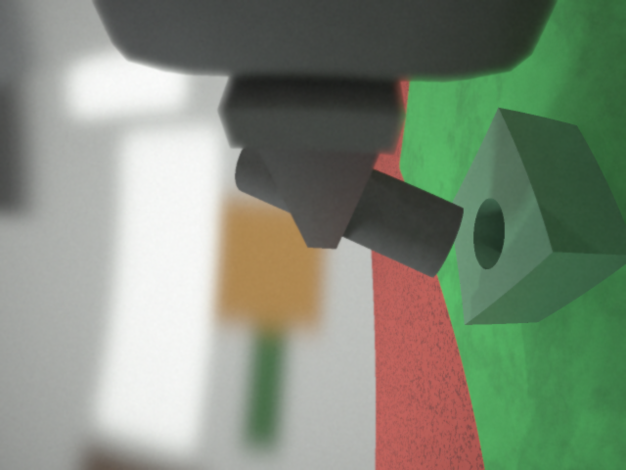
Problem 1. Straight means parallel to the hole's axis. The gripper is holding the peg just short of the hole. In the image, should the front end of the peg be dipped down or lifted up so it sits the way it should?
up
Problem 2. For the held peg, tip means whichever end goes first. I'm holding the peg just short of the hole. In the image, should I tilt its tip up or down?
Up
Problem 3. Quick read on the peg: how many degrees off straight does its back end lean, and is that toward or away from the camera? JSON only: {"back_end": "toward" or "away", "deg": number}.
{"back_end": "away", "deg": 12}
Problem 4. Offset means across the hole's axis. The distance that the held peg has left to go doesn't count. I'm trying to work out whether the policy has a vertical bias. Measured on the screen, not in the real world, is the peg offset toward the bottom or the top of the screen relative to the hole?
Bottom
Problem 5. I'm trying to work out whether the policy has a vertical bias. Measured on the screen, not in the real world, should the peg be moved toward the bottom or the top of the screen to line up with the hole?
Top
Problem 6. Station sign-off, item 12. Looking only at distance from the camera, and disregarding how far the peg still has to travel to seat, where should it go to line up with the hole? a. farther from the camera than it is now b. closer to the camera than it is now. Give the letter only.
a
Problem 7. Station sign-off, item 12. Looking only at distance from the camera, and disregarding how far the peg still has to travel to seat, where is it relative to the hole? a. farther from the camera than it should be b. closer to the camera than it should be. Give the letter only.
b
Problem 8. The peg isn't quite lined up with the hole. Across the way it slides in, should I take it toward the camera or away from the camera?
away
